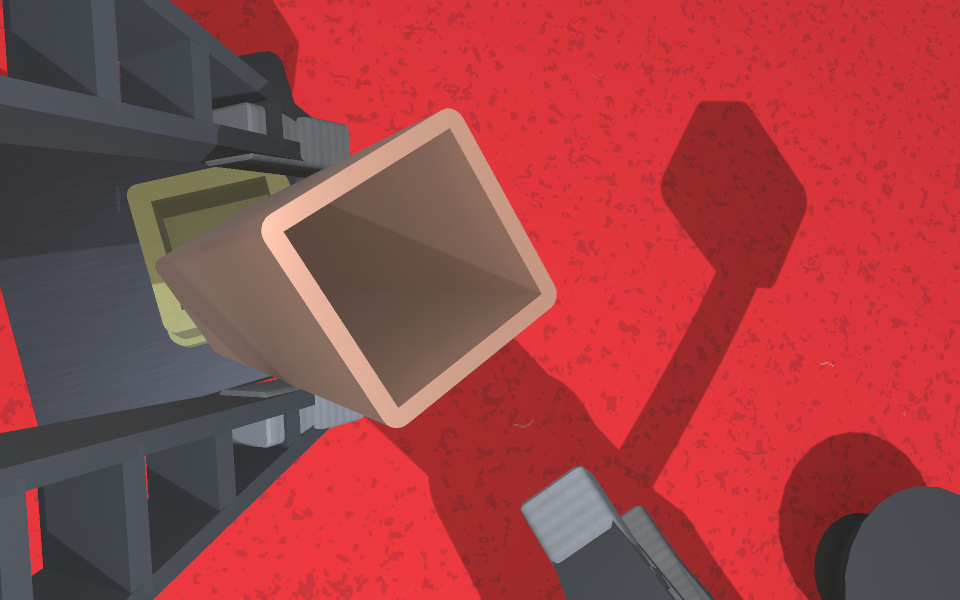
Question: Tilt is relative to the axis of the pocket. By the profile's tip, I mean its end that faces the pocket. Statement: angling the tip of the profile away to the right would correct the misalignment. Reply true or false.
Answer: true
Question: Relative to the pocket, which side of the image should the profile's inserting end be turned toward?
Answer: Right
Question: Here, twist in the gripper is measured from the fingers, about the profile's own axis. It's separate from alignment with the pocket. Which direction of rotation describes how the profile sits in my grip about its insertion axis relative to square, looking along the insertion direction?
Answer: Counterclockwise
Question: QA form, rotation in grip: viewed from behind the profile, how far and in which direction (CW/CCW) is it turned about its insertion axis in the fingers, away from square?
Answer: 30° CCW
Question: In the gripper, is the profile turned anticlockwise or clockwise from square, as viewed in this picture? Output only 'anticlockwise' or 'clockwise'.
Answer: anticlockwise
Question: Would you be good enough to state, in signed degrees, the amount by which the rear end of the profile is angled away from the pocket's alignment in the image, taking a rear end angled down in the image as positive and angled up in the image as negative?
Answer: +7°
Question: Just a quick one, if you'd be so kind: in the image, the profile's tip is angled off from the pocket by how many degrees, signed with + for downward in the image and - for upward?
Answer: -7°
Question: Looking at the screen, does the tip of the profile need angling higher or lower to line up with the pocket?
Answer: Lower
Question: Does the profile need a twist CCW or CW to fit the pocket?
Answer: It needs a 19° twist CW.
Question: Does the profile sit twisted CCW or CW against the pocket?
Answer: It sits twisted 19° CCW.
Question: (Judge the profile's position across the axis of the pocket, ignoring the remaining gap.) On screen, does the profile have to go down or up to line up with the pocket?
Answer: Up
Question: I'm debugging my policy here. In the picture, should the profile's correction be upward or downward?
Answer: Upward
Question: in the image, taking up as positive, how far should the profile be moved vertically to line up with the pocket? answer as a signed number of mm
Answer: +12 mm
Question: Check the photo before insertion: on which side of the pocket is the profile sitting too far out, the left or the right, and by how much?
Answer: The right, 4 mm
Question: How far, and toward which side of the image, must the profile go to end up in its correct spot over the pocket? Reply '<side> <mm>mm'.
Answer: left 4mm
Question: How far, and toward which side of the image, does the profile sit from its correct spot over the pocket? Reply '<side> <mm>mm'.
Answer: right 4mm
